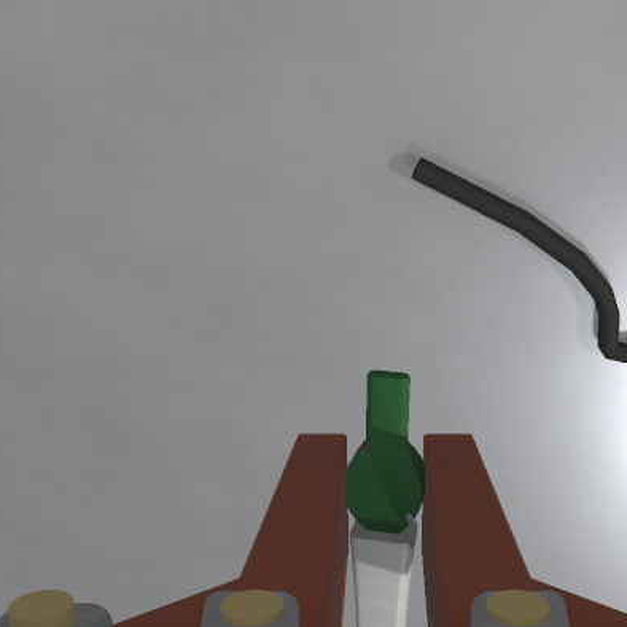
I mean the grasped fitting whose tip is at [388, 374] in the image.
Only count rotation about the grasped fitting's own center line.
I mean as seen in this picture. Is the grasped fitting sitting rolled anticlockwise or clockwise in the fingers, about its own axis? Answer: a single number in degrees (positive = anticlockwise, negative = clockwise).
-12

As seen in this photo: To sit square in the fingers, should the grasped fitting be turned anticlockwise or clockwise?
anticlockwise
